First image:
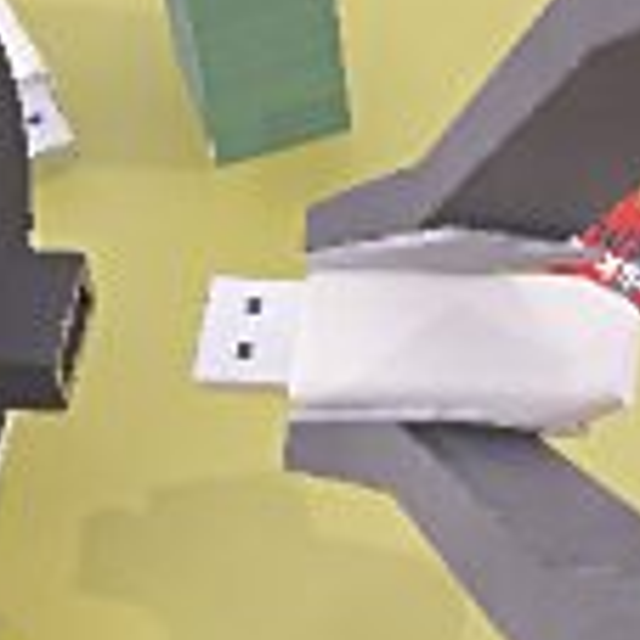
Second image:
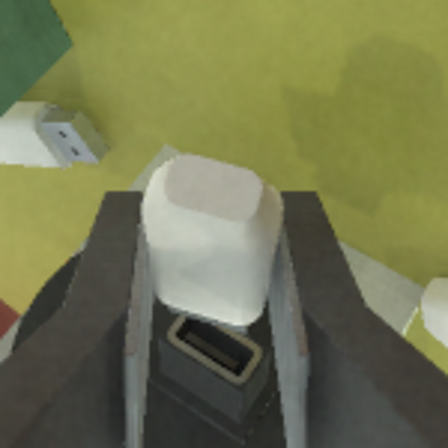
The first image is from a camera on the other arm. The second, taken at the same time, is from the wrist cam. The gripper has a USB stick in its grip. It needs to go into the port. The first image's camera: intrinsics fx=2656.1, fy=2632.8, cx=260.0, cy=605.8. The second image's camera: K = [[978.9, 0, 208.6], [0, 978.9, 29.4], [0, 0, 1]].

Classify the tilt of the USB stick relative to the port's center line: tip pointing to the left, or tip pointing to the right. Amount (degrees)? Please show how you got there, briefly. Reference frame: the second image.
Tip at [210, 308]
30 mm back along its center line: [212, 240]
If it were straight, that would be at [213, 199]
The difference has a component of 0.0 px to the right
At about 8.01 px/mm, that's 0.0 / 8.01 = 0.0 mm
Its back end leans asin(0.0 / 30) = 0° that way
So: 0°
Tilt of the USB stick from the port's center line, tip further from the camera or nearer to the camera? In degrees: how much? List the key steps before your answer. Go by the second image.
Tip at [210, 308]
30 mm back along its center line: [212, 240]
If it were straight, that would be at [213, 199]
The difference has a component of 39.1 px nearer to the camera
At about 7.0 px/mm, that's 39.1 / 7.0 = 5.6 mm
Its back end leans asin(5.6 / 30) = 11° that way, so its tip points further from the camera
So: further, 11°
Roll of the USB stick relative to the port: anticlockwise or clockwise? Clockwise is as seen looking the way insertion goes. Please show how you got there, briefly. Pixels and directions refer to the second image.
Across its tip, its midline runs from [172, 296] to [249, 319]
Matched to the port, that would run from [177, 286] to [244, 330]
So it's rolled about 17° anticlockwise
So: anticlockwise
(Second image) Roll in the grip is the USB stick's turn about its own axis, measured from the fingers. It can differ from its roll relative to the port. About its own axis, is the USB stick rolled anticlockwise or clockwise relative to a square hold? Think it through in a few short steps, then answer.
Across its tip, its midline runs from [172, 296] to [249, 319]
Square in the fingers, that would run from [170, 308] to [250, 307]
So it's rolled about 17° clockwise
So: clockwise
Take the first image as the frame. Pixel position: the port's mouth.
[75, 332]
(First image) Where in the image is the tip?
[208, 334]
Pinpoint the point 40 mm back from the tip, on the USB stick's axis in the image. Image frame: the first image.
[562, 353]
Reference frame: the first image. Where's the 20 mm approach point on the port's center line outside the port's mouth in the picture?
[251, 345]
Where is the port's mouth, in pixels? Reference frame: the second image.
[214, 343]
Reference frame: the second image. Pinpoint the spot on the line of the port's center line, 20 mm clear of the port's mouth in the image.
[216, 285]
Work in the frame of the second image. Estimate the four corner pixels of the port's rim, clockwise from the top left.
[191, 311], [256, 352], [239, 377], [173, 335]
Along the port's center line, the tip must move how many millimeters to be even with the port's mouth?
15.4 mm
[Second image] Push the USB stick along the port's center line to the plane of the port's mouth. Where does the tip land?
[209, 351]
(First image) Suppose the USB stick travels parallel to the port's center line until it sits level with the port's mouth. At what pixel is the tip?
[72, 324]
